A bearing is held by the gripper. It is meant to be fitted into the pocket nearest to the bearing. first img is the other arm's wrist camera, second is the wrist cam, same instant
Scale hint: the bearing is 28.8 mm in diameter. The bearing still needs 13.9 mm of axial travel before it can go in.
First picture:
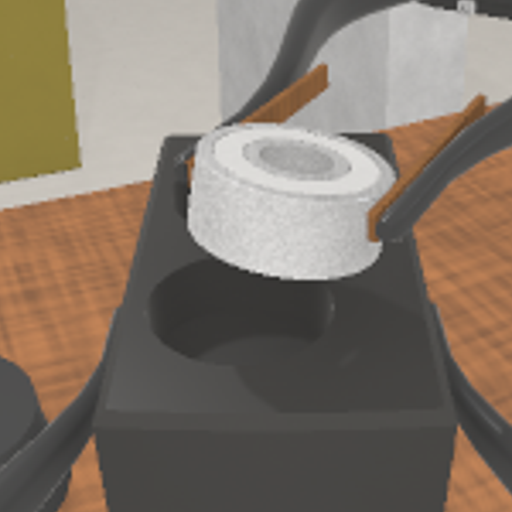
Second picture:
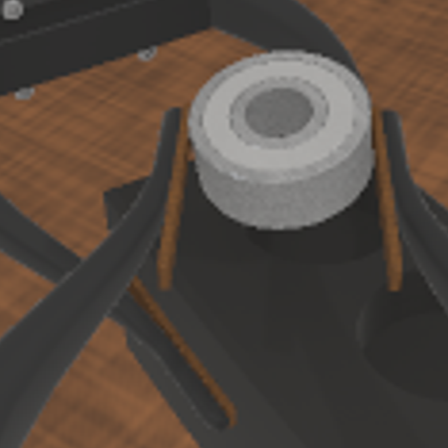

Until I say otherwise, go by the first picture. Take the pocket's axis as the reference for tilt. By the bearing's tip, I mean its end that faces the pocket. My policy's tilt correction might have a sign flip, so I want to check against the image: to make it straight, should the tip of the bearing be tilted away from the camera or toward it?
The tip should be tilted away from the camera.
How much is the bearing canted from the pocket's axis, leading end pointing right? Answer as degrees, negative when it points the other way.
-9
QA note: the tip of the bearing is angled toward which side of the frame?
Left
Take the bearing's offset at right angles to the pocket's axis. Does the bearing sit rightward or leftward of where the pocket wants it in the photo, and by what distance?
Rightward, 7.0 mm
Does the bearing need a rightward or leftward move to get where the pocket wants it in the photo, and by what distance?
Leftward, 7.0 mm
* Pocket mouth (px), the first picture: x=239, y=305
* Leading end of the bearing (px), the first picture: x=284, y=231
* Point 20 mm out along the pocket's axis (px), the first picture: x=235, y=195
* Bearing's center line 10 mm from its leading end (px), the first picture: x=294, y=169
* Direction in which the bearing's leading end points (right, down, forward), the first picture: [-0.15, 0.96, 0.24]
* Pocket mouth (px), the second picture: x=321, y=207
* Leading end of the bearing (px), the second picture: x=285, y=160
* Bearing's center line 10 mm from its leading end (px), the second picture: x=279, y=119
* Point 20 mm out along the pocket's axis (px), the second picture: x=321, y=117
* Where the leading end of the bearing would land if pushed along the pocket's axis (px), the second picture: x=286, y=221
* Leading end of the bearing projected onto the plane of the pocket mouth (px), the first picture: x=285, y=306
